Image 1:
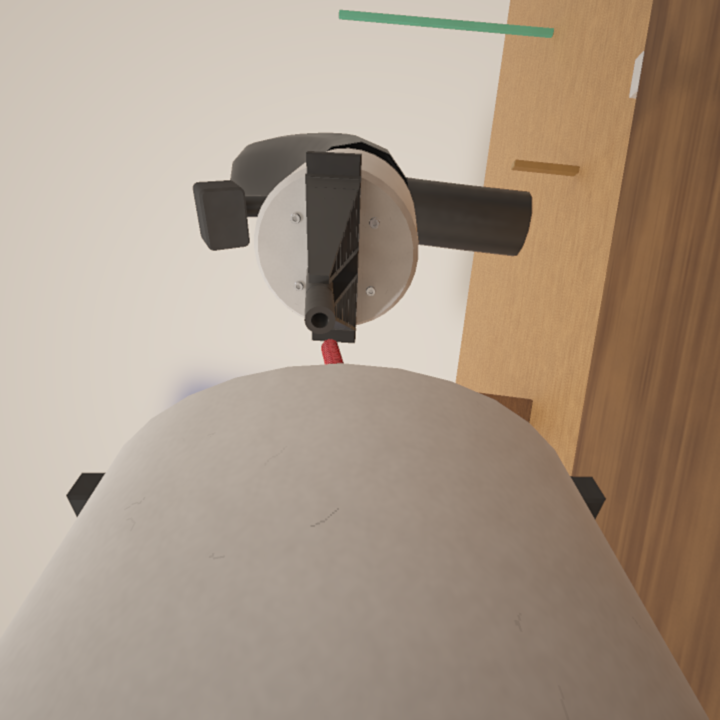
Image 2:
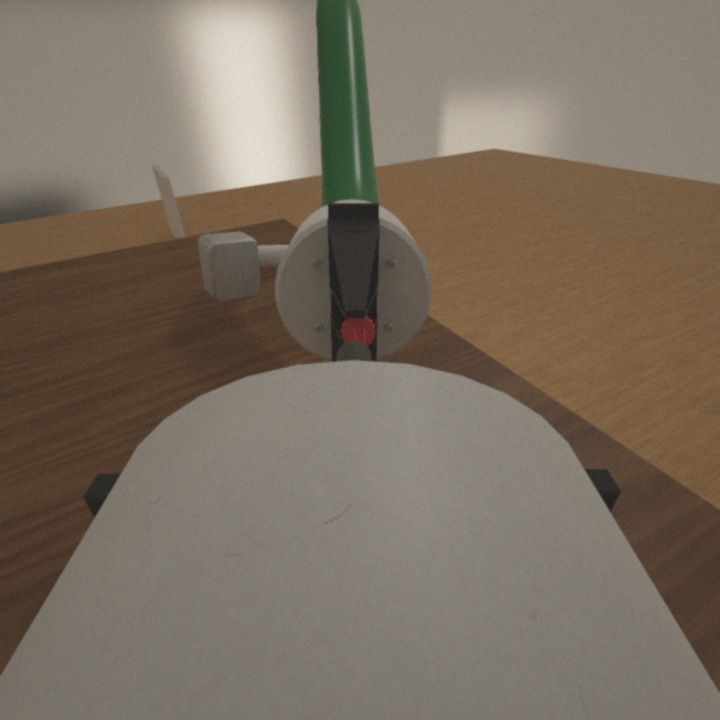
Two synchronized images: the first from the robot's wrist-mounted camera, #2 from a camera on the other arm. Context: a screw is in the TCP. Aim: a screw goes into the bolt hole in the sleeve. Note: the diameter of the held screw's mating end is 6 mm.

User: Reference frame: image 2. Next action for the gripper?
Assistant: Swing the screw's rear end 6.8 degrees nearer to the camera, pivoting on its tip. Shift the screw 1 mm to the left and 3 mm nearer to the camera. Then push it straight in.
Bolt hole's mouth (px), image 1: (319, 320)
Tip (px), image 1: (329, 346)
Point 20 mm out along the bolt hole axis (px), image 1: (320, 350)
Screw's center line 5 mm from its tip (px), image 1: (331, 355)
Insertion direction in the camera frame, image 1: [-0.09, -0.54, 0.83]
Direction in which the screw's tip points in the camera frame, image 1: [-0.20, -0.55, 0.81]
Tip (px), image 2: (357, 347)
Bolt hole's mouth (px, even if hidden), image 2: (353, 356)
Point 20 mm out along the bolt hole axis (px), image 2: (353, 335)
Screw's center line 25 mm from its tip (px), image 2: (358, 332)
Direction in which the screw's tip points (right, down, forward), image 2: [0.00, 0.28, -0.96]
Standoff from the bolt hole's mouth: 16 mm
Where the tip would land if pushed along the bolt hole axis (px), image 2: (358, 365)
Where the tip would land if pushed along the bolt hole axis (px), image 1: (328, 324)

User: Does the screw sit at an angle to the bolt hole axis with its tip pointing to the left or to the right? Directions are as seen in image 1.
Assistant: Left

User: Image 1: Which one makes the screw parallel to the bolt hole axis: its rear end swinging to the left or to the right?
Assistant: Left
